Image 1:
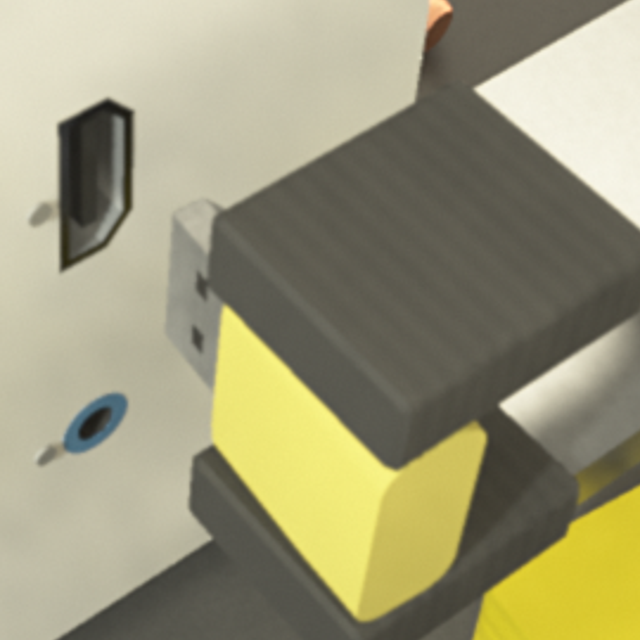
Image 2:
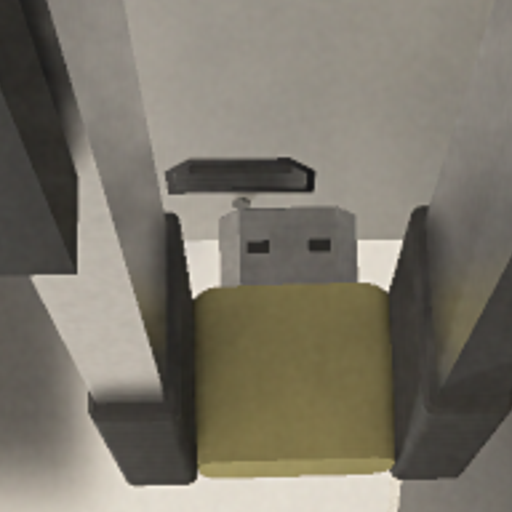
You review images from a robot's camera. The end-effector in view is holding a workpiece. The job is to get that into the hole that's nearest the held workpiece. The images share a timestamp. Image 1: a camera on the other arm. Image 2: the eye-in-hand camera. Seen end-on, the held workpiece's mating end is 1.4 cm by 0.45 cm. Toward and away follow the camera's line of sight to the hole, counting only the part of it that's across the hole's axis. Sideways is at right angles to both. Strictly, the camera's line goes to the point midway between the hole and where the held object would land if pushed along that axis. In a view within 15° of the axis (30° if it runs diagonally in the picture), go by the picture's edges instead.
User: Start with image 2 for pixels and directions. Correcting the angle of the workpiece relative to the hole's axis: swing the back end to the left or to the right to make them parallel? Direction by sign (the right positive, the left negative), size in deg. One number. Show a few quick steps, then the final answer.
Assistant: Leading end at (286, 216)
20 mm back along its center line: (293, 405)
If it were straight, that would be at (289, 401)
The difference has a component of 4.8 px to the right
At about 10.15 px/mm, that's 4.8 / 10.15 = 0.5 mm
Its back end leans asin(0.5 / 20) = 1° that way, so its leading end points to the left
Final answer: -1
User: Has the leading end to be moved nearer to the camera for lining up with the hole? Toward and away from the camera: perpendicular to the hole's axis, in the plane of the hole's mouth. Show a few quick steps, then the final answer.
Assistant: Image 2: leading end at (286, 216), hole at (240, 176)
Image 1: leading end at (192, 260), hole at (96, 180)
Let g be the gap along the axis, d the offset away from image 2's camera, and s the offset to the right in image 2
s ≈ 4.9 mm
In image 2 it looks 3.9 mm out along the axis: 0.85 g + 0.53 d - 0.01 s = 3.9
In image 1 it looks 0.9 mm across the axis (right is positive): -0.88 d - 0.47 s = 0.9
Solving: g = 6.9 mm, d = -3.6 mm
Final answer: no
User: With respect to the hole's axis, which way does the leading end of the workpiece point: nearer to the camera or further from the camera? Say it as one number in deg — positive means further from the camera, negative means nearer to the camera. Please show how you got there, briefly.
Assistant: Leading end at (286, 216)
20 mm back along its center line: (293, 405)
If it were straight, that would be at (289, 401)
The difference has a component of 4.6 px further from the camera
At about 3.34 px/mm, that's 4.6 / 3.34 = 1.4 mm
Its back end leans asin(1.4 / 20) = 4° that way, so its leading end points nearer to the camera
Final answer: -4
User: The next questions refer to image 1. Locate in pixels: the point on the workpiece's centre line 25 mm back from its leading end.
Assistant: (405, 513)
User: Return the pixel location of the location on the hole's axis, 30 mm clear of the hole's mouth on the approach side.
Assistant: (373, 460)
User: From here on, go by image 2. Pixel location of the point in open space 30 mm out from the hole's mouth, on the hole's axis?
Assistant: (240, 442)
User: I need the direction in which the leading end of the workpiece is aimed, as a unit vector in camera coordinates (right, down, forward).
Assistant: [-0.03, -0.99, 0.17]
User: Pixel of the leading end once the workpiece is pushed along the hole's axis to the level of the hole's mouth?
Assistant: (286, 156)
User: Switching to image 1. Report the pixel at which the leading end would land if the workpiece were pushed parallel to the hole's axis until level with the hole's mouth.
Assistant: (134, 203)
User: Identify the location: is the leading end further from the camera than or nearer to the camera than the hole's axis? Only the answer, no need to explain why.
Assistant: further
